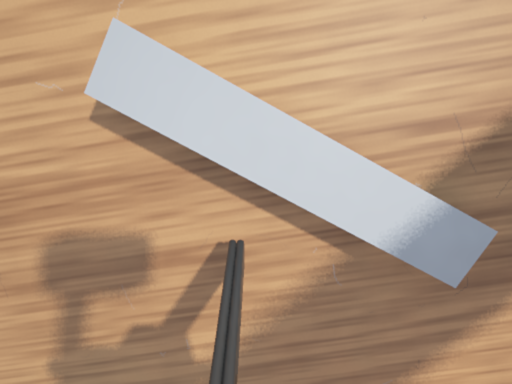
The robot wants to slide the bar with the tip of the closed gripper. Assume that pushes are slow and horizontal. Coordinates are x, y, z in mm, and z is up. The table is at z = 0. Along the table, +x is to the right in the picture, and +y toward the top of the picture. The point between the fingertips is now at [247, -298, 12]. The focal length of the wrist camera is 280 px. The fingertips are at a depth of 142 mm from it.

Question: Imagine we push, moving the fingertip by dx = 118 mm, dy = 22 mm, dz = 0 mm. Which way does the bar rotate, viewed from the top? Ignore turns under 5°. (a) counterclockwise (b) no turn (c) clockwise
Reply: a

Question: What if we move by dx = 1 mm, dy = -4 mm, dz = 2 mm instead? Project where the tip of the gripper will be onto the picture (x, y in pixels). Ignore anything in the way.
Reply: [238, 260]

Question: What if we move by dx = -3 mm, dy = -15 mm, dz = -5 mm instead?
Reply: [231, 273]
